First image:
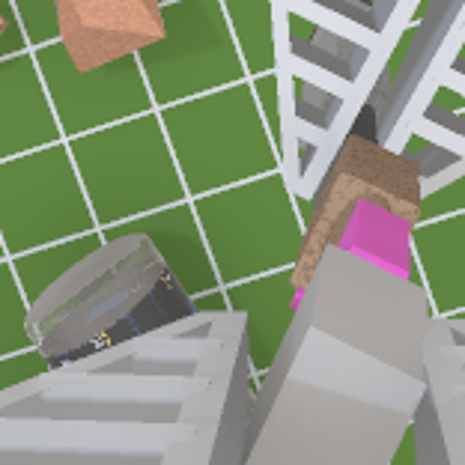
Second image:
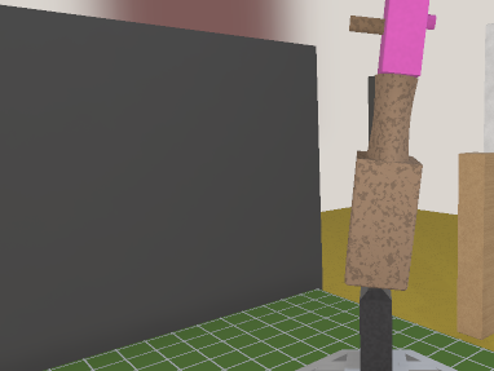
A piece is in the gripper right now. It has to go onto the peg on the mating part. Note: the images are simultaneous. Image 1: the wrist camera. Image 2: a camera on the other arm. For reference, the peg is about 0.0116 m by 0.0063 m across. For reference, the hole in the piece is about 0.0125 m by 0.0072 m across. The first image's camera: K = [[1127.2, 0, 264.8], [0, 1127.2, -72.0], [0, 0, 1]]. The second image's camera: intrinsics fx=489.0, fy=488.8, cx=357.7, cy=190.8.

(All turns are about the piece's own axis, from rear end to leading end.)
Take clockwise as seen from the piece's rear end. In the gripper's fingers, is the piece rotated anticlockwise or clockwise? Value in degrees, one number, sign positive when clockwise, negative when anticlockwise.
24
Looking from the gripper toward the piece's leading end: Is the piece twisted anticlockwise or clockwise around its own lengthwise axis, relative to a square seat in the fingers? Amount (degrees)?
24° clockwise
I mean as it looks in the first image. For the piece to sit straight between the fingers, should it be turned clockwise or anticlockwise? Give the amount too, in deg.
24° anticlockwise
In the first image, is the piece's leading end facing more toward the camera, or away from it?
Away
